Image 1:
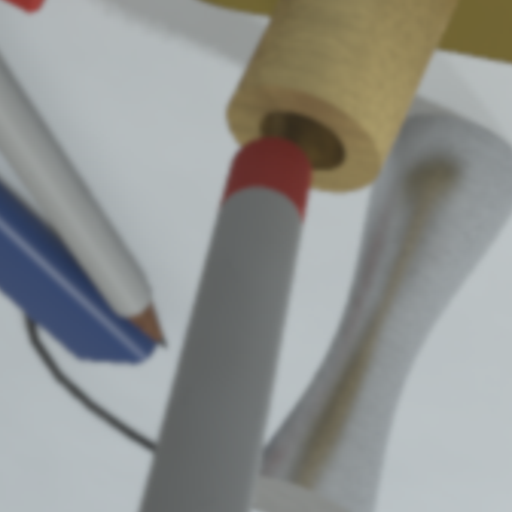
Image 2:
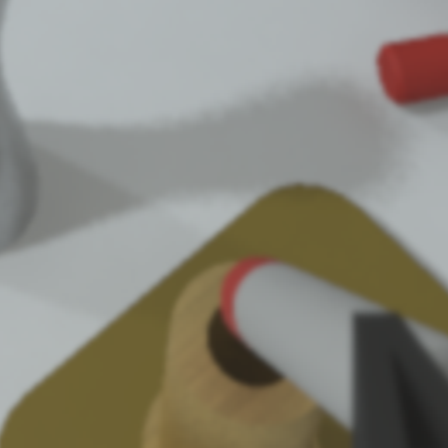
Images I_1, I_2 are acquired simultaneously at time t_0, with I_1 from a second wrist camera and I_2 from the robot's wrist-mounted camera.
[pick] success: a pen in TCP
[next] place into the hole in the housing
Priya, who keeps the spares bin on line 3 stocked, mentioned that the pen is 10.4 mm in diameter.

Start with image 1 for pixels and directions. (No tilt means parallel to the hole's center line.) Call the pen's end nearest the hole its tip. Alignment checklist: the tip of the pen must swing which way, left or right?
right

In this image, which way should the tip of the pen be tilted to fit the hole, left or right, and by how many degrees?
Right, 7.0 degrees

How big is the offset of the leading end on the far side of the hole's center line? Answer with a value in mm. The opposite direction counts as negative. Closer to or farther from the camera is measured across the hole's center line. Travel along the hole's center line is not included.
+3.0

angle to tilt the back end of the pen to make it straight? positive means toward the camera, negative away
-30.5°

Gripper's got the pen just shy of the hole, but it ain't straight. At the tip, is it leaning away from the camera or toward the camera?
Away
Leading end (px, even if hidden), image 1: [271, 170]
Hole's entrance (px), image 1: [302, 141]
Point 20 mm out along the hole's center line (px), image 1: [238, 275]
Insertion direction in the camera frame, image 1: [0.41, -0.87, 0.26]
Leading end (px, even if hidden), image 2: [260, 299]
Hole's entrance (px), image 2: [252, 340]
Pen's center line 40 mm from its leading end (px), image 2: [324, 340]
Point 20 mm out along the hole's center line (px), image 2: [267, 262]
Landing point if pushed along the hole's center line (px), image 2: [257, 313]
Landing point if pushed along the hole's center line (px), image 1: [282, 146]

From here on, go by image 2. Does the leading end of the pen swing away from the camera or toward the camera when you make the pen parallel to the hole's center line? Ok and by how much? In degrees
Toward, 29.7°

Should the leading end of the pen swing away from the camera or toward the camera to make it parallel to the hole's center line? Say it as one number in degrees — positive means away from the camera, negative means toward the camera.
-29.7
